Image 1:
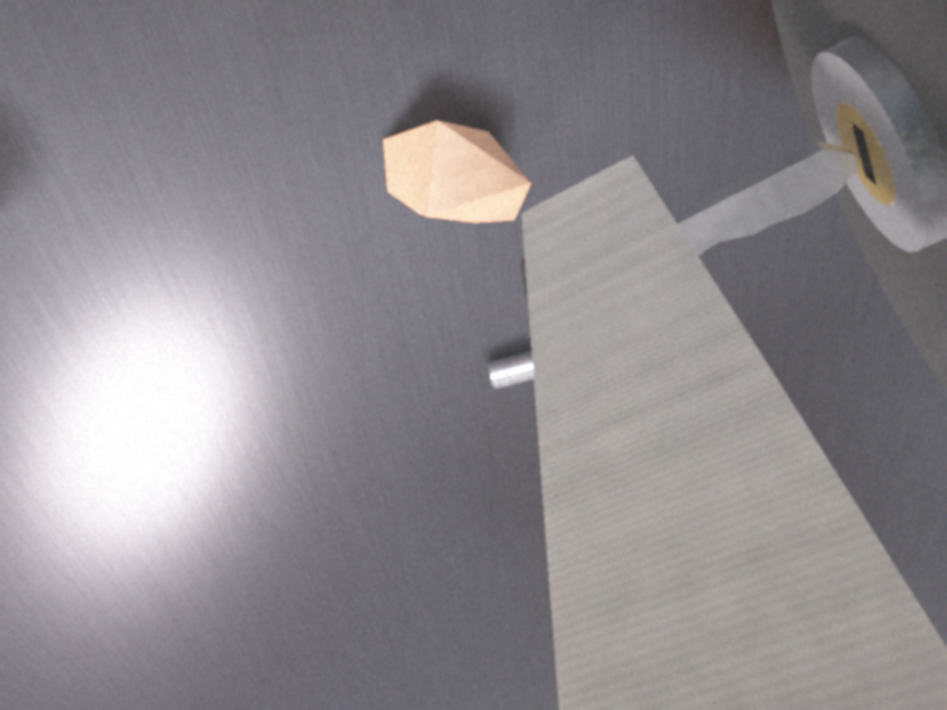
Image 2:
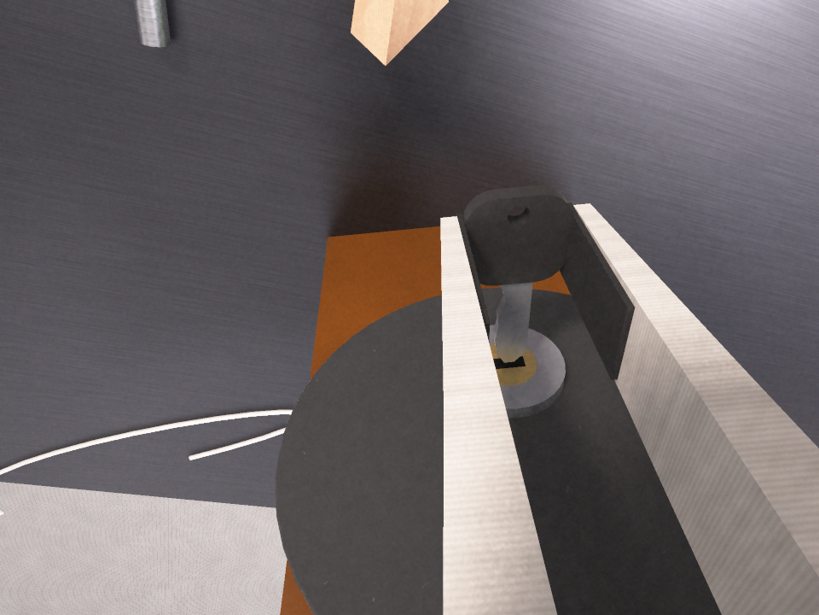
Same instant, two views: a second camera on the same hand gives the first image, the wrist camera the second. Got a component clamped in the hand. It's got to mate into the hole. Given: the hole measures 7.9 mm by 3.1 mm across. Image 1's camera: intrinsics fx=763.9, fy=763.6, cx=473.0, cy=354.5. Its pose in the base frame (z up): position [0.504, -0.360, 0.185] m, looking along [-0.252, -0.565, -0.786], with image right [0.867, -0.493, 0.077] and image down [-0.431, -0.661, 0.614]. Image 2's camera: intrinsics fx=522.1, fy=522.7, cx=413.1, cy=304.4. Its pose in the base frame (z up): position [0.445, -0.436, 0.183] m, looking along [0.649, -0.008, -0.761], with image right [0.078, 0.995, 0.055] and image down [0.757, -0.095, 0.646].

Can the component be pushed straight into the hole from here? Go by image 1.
Yes. It's lined up and straight, so push it straight in.
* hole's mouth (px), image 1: (864, 154)
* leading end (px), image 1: (851, 157)
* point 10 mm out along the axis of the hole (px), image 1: (781, 195)
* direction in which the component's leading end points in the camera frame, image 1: [0.87, -0.43, -0.25]
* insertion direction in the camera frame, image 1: [0.87, -0.43, -0.25]
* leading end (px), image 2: (507, 358)
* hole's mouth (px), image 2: (506, 363)
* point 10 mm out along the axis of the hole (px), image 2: (508, 330)
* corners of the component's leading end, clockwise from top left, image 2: (502, 354), (511, 353), (513, 361), (504, 362)
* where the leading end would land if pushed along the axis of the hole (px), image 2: (507, 362)
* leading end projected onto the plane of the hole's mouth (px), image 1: (863, 151)
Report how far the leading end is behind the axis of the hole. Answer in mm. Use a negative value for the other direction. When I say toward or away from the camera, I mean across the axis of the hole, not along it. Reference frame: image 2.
+0.2
